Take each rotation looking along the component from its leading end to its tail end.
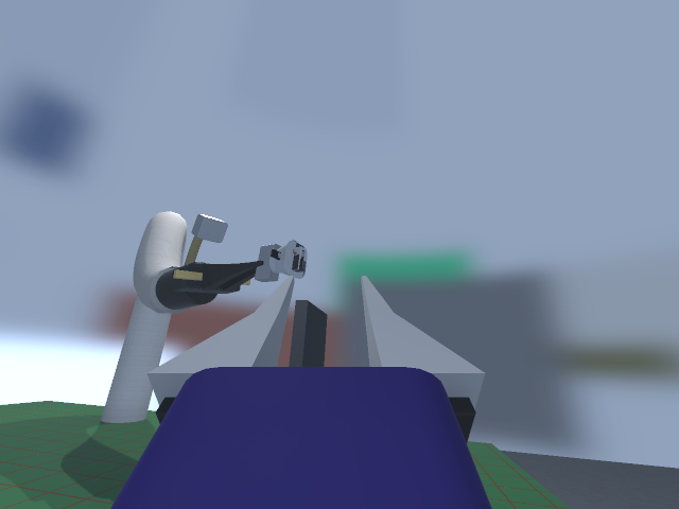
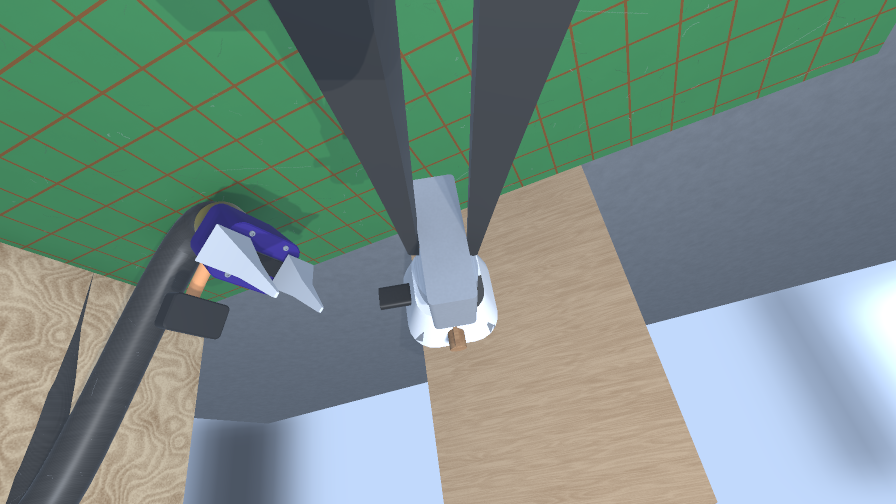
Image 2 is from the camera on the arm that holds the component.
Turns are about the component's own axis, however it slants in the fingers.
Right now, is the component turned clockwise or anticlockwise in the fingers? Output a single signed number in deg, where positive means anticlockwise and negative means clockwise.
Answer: -10
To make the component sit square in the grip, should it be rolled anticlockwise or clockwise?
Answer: anticlockwise
